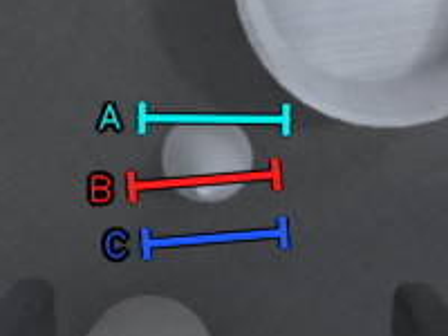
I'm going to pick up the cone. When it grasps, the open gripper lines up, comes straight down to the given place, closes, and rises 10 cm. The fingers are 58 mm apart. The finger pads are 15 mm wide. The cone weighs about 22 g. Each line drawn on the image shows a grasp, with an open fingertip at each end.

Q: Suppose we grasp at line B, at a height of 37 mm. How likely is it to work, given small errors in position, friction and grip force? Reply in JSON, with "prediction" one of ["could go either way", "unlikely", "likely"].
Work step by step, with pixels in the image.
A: Open fingertips: (131, 186) and (276, 174)
Way in: clear.
The fingers overlap it by 13 mm from their tips.
Width at the pads: 14 mm
Once gripped, the pads press on it about 20° from head-on.
Weight: about 22 g
Center of mass: (206, 166), 0 mm horizontally from the middle of where it's gripped
The pads can hold that.
Answer: {"prediction": "likely"}
